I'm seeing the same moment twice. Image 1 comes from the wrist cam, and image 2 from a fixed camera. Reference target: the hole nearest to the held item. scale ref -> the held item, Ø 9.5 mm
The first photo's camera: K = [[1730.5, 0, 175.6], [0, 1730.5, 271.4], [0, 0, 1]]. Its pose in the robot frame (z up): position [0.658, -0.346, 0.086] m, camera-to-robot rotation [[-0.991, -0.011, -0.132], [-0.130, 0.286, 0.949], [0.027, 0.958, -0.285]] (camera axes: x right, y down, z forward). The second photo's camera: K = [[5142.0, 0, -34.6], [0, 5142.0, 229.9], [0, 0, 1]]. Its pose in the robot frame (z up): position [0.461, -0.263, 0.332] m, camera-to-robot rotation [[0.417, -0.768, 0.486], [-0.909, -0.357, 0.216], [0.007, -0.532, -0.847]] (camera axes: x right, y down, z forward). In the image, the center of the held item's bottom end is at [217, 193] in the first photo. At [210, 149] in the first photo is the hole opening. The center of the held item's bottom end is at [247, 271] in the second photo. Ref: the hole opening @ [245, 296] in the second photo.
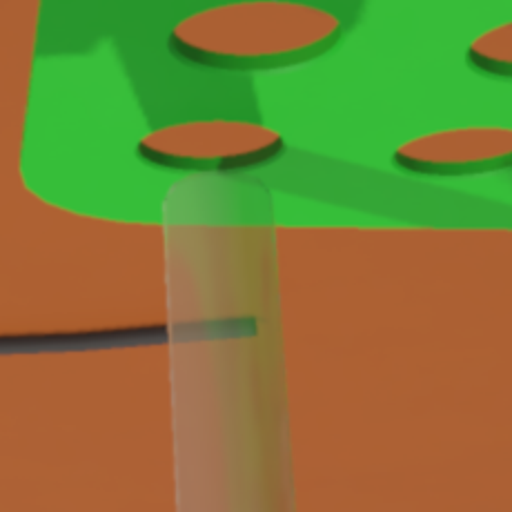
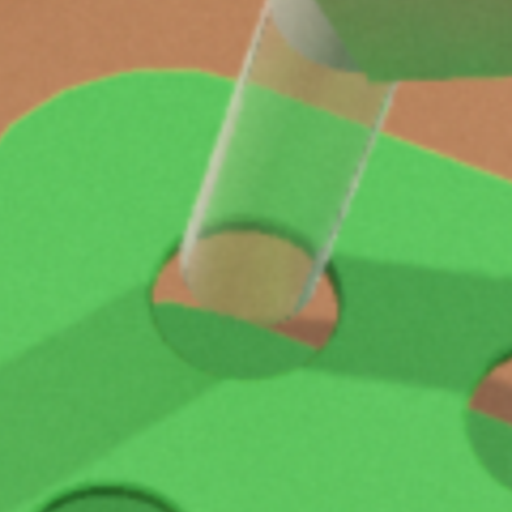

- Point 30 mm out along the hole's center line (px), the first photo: [222, 491]
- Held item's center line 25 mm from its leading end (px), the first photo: [233, 469]
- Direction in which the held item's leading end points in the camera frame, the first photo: [-0.04, -0.91, 0.41]
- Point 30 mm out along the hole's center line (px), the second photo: [270, 49]
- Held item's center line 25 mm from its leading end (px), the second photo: [316, 84]
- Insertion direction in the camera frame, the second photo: [-0.01, 0.53, 0.85]
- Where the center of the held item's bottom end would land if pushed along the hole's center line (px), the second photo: [243, 302]
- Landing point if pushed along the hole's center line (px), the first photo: [215, 149]
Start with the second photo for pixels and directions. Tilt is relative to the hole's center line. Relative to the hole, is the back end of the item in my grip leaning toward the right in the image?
Yes
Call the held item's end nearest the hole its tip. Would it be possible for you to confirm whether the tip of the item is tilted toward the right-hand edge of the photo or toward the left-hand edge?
It is tilted toward the left-hand edge.
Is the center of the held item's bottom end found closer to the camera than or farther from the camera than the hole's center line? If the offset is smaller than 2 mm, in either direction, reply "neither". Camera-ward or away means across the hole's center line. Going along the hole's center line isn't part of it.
neither
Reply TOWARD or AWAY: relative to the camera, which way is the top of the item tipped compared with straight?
TOWARD
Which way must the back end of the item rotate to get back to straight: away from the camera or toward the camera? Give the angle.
Away from the camera, 2.4°
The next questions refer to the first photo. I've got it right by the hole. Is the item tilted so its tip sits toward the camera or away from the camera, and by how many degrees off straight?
Tip away from the camera, 7.6°
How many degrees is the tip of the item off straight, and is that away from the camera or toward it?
7.6°, away from the camera
